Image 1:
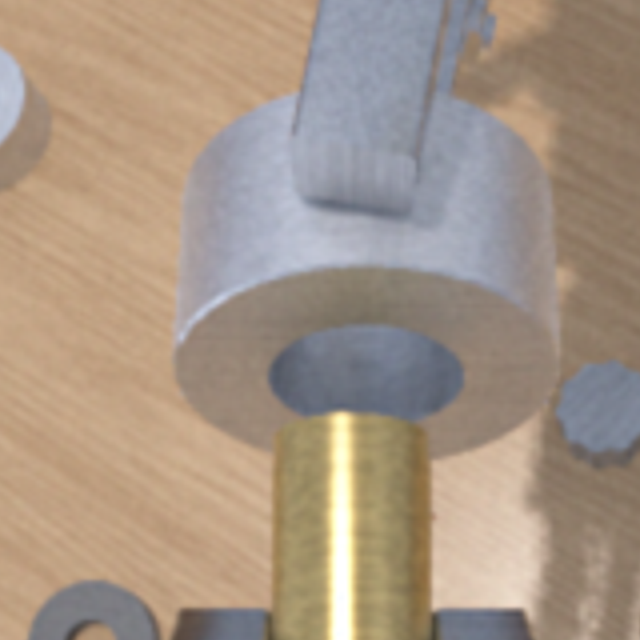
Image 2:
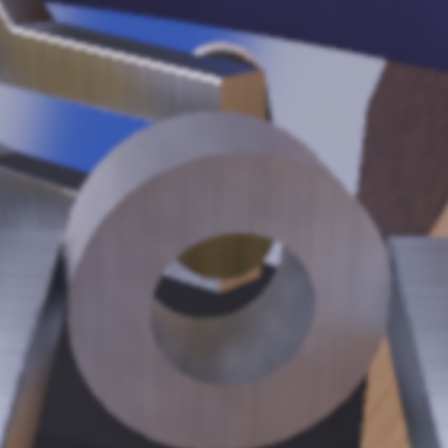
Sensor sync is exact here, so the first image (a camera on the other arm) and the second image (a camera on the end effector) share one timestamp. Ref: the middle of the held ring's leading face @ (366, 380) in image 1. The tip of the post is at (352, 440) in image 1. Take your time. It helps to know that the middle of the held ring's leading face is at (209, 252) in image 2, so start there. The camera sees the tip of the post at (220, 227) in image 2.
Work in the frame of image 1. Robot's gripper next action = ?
Swing the held ring's rear end 9 deg toward the camera, pivoting on its leading end. Move the held ring 1.4 mm left and 1.5 mm away from the camera. Then guide it straight on.
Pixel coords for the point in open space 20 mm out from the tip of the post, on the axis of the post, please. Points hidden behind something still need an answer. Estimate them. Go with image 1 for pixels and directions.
(352, 251)
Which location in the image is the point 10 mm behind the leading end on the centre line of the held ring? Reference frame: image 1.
(366, 293)
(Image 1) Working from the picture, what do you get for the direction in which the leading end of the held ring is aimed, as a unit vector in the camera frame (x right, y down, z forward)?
[-0.01, 0.95, -0.32]
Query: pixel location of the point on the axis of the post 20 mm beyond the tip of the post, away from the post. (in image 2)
(220, 284)
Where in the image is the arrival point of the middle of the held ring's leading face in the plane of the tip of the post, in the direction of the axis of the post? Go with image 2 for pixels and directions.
(209, 237)
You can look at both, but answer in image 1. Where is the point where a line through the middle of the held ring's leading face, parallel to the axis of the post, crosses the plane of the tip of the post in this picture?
(366, 435)
